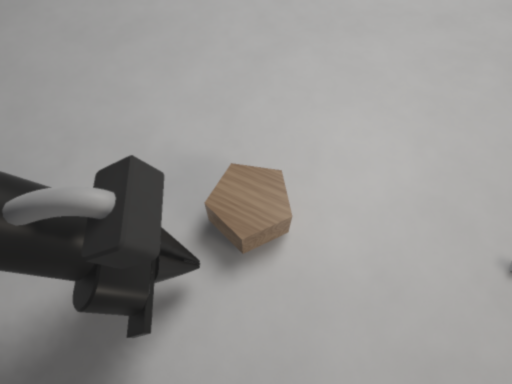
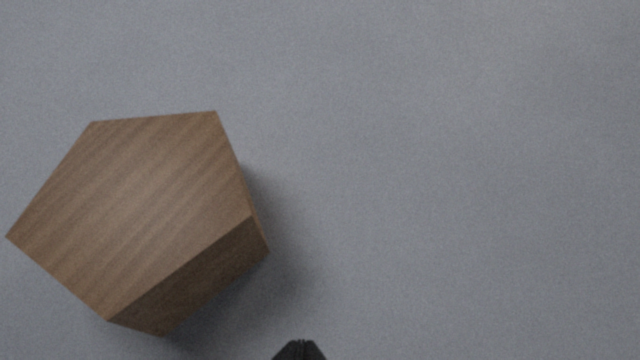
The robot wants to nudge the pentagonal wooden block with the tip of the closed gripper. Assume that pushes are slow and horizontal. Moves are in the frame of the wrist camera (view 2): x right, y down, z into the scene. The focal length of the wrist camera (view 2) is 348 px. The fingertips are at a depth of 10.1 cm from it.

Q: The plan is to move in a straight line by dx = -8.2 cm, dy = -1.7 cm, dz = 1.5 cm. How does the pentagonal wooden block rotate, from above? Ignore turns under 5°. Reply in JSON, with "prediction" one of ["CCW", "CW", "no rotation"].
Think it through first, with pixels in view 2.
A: The push goes from (302, 355) to (59, 281).
In view 2, it goes mostly left.
The center of mass is at (159, 213). Projected to the push's height, it's at (151, 205).
The push's line passes below the center of mass.
Pushing left, below the center of mass, turns it clockwise.
Answer: {"prediction": "CW"}

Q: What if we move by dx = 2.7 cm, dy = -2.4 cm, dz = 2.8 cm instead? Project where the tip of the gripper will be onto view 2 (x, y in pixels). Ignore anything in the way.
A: (377, 252)

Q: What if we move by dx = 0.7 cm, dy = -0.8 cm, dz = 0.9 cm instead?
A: (326, 315)

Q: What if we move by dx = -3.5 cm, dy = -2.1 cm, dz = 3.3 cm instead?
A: (216, 259)
